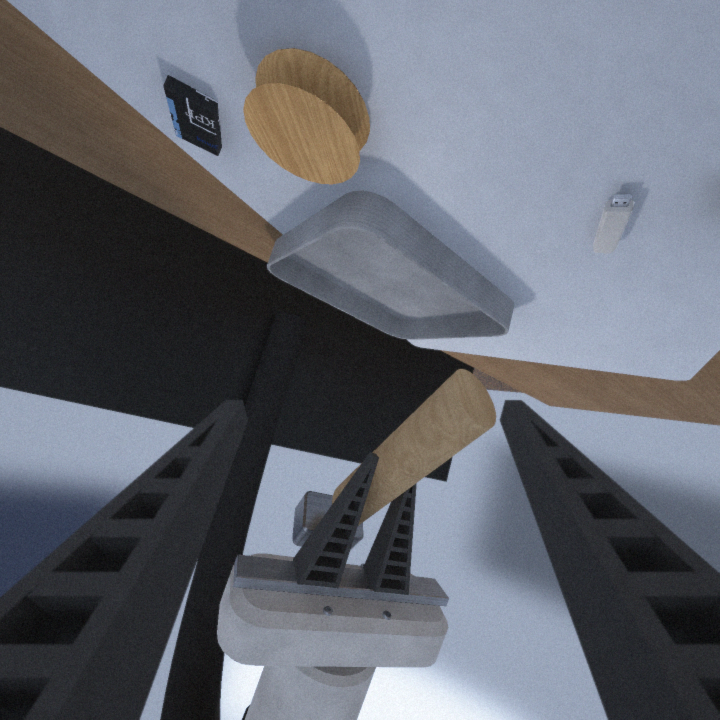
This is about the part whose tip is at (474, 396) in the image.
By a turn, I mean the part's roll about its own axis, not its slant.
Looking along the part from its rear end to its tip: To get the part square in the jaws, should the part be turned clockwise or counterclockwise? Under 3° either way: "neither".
Counterclockwise
